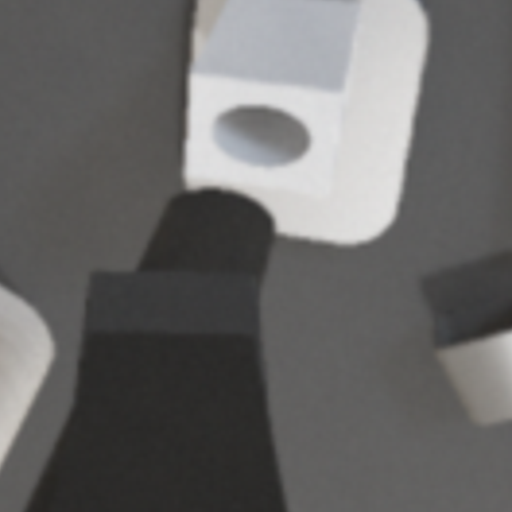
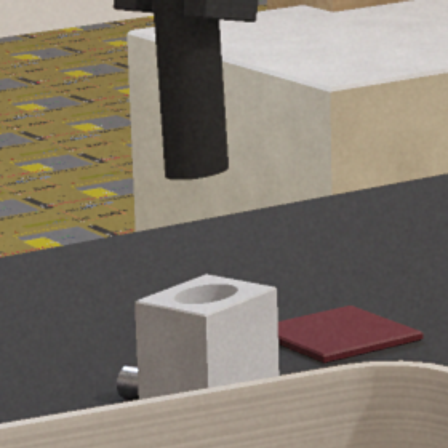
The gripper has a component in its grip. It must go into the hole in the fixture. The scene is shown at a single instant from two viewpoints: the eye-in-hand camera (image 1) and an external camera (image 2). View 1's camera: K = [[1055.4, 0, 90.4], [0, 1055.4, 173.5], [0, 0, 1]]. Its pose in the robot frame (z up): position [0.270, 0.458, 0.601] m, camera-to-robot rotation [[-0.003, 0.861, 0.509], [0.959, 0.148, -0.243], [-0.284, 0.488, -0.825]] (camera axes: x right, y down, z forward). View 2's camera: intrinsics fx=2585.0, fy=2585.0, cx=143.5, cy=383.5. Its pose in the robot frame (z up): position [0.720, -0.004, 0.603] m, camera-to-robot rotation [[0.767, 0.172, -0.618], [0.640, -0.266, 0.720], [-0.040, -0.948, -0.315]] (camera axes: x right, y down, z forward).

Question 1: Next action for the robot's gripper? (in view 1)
Tilt the component's back end 2 degrees farther from the camera, pivoting on its tip. Shift the component 0.18 cm right and 0.05 cm closer to the camera. Then push it straight in.
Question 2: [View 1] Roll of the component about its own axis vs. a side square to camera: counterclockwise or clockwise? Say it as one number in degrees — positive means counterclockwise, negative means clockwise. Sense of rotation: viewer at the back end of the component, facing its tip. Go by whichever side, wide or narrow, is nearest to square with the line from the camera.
15
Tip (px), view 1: [219, 222]
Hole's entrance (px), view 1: [260, 136]
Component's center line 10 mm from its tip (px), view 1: [207, 255]
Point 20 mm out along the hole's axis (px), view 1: [241, 193]
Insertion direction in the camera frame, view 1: [0.28, -0.49, 0.83]
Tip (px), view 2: [197, 171]
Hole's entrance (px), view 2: [206, 293]
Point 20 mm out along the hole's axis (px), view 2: [203, 209]
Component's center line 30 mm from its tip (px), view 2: [188, 40]
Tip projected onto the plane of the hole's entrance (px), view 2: [201, 295]
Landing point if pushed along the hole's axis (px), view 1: [249, 135]
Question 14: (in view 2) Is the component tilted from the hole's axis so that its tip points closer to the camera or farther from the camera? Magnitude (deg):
Closer, 2 degrees
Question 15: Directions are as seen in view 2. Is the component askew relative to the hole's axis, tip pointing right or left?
Right
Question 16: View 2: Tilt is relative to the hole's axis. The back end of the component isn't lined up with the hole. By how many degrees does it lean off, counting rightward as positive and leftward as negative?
-2°
